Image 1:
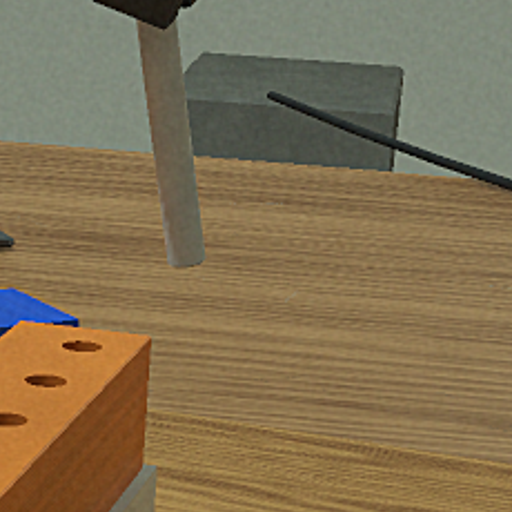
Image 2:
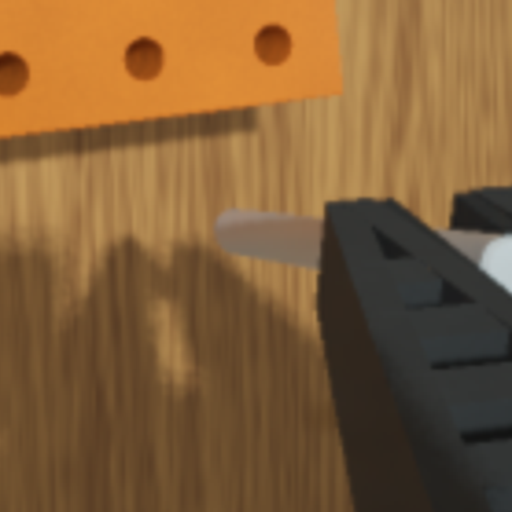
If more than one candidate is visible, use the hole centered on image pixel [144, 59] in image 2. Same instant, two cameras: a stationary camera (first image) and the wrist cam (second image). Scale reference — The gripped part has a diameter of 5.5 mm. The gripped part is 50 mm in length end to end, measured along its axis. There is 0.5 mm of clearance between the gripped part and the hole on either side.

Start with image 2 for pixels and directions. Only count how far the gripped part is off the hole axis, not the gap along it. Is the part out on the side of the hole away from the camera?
Yes

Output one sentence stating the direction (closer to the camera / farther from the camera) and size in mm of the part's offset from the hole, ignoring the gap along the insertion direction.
The part is 6.3 mm farther from the camera.

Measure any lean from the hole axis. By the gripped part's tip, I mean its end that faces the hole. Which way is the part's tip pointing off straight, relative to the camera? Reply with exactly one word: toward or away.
away

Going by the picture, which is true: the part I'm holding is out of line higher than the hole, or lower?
lower

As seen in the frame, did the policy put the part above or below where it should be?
Below

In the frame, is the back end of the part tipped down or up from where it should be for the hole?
up
